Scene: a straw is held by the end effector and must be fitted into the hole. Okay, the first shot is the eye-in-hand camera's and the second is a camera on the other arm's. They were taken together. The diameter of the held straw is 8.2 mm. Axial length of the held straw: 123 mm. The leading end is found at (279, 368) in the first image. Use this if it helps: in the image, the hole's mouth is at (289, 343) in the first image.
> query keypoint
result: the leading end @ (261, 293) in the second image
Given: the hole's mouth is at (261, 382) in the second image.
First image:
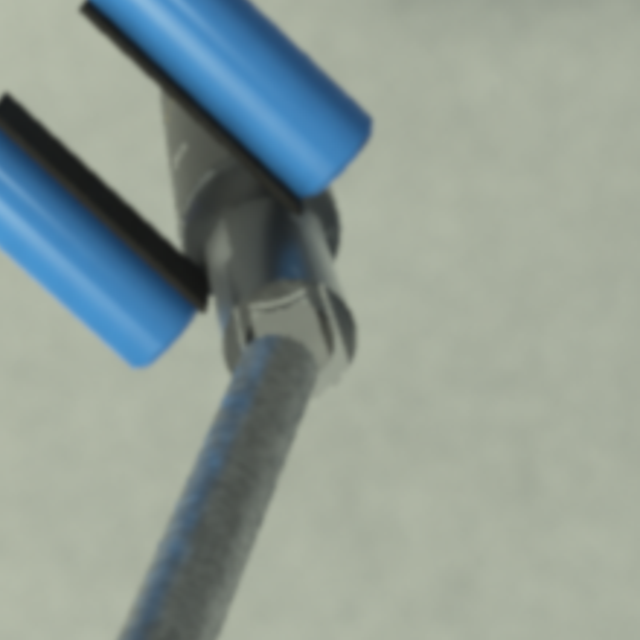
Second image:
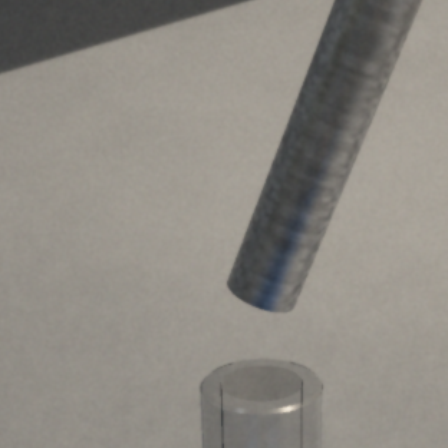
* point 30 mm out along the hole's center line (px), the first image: (319, 455)
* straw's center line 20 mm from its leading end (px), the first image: (233, 479)
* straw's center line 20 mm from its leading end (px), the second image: (325, 132)
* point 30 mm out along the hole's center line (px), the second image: (259, 137)
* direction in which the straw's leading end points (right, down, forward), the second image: [-0.36, 0.87, 0.33]
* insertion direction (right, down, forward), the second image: [-0.01, 0.96, 0.29]
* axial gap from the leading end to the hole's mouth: 12.7 mm
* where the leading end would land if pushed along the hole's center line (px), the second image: (262, 394)
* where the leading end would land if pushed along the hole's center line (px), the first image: (268, 325)
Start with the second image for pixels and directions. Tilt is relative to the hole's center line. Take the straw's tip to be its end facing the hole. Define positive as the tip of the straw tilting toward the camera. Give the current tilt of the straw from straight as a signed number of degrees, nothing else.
-5
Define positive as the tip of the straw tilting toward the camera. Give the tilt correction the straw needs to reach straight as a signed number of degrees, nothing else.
5
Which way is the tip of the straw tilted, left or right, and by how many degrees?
Left, 20 degrees
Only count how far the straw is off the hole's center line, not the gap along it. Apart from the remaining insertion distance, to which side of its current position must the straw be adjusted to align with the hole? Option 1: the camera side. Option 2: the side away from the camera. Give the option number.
2
